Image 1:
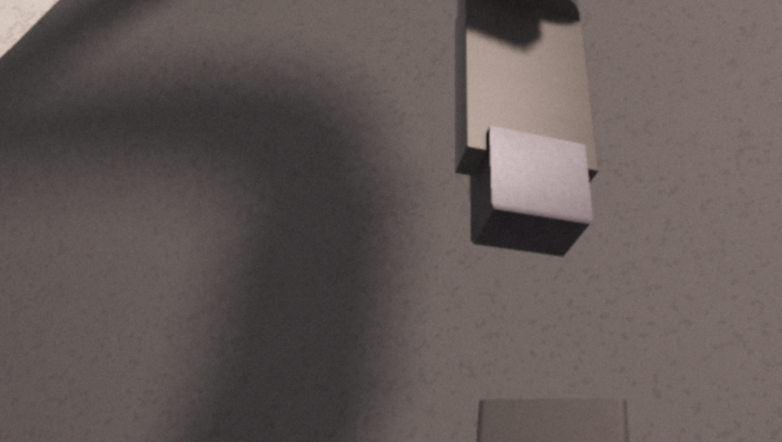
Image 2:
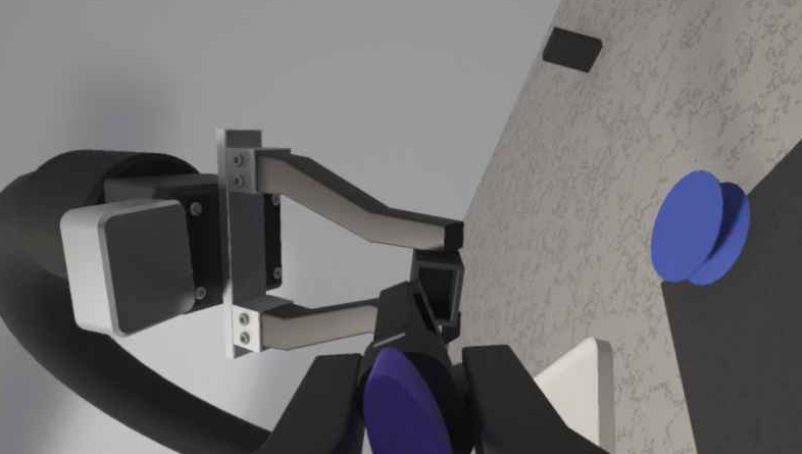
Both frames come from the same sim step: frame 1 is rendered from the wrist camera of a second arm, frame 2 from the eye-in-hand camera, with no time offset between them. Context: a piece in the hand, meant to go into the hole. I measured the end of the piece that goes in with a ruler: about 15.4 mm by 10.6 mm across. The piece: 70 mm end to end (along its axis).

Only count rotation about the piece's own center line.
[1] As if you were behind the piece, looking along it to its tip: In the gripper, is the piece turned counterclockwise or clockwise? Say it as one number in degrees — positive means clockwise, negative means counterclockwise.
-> -18
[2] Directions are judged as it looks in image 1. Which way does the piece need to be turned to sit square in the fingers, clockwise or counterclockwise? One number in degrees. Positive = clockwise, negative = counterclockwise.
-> -18
